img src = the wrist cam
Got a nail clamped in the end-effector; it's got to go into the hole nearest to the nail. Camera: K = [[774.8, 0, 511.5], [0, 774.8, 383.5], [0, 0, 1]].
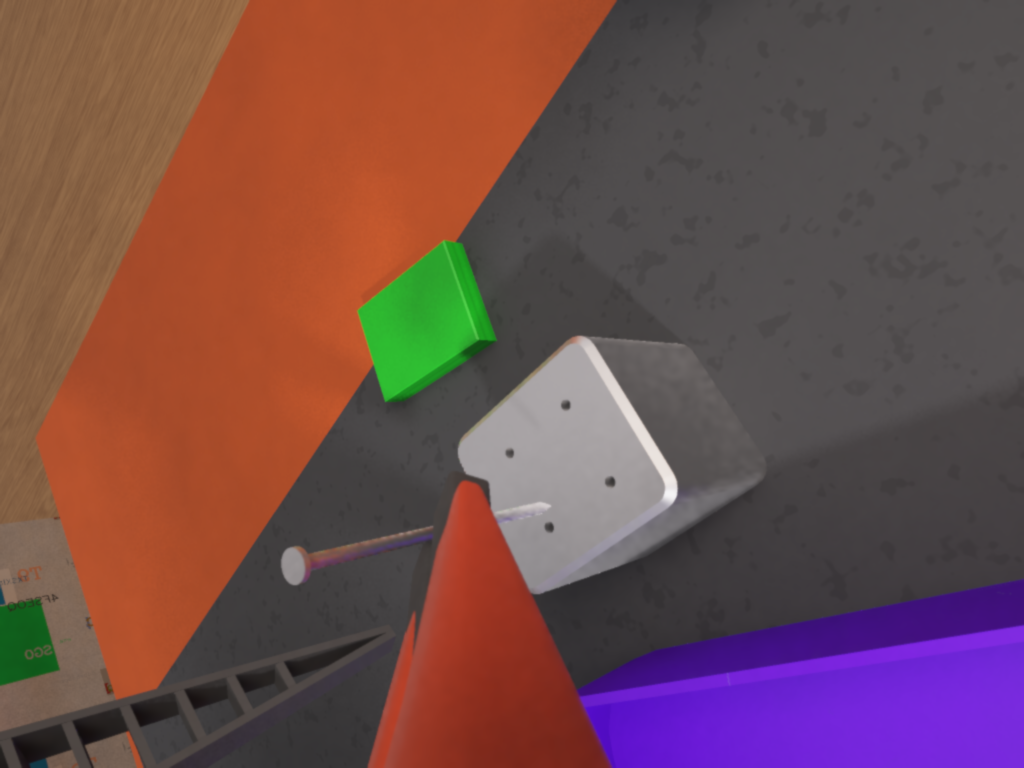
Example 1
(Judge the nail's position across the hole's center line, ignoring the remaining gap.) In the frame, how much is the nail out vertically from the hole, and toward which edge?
2.4 mm, toward the bottom edge
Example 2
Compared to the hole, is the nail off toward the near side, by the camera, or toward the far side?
Toward the far side, 2.4 mm.
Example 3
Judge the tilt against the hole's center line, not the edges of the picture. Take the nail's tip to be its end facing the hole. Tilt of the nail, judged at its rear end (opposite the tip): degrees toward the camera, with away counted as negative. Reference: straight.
3°
